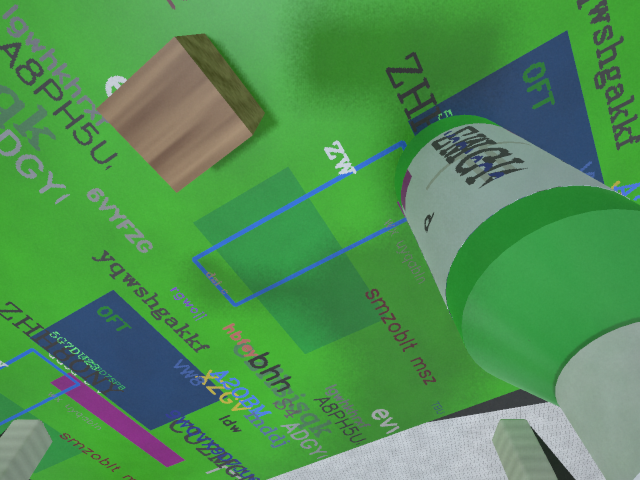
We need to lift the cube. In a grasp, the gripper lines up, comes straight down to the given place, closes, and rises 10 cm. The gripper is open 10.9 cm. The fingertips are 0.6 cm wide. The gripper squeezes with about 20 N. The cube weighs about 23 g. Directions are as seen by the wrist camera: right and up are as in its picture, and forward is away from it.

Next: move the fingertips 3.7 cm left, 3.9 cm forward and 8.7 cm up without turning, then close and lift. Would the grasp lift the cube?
Yes.
